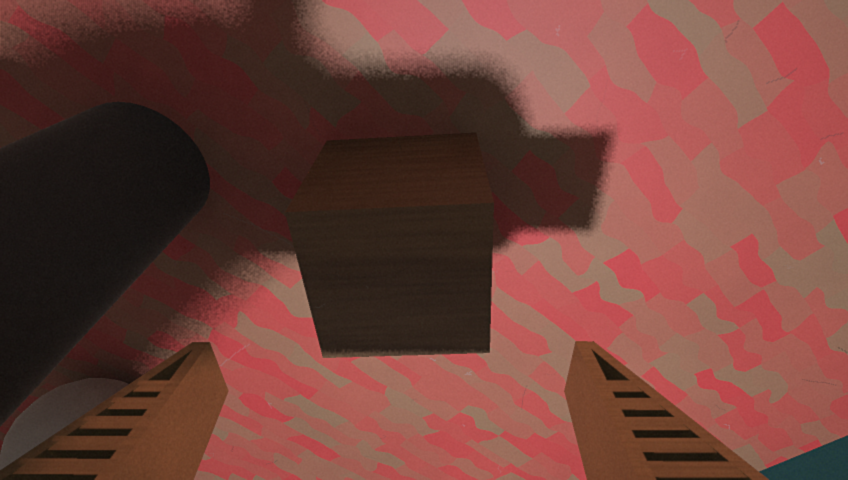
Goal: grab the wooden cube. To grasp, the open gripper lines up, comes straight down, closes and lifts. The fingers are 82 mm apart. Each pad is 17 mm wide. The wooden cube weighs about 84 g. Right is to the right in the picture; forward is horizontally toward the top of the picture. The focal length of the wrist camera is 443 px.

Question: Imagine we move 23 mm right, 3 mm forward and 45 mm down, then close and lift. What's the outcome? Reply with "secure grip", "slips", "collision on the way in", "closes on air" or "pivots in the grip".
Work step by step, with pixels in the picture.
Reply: Open fingertips: (346, 250) and (607, 248)
Their height above the table: 32 mm
Way in: a finger hits the wooden cube at (316, 265).
Answer: collision on the way in

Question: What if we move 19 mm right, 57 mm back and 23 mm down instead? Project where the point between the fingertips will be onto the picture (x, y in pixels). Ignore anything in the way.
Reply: (458, 430)

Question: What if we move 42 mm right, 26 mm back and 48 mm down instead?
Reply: (524, 316)

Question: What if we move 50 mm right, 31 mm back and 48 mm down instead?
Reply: (544, 326)

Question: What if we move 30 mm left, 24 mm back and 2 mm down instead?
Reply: (285, 421)

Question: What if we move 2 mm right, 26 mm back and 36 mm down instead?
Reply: (410, 337)

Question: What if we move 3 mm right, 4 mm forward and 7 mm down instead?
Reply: (405, 336)
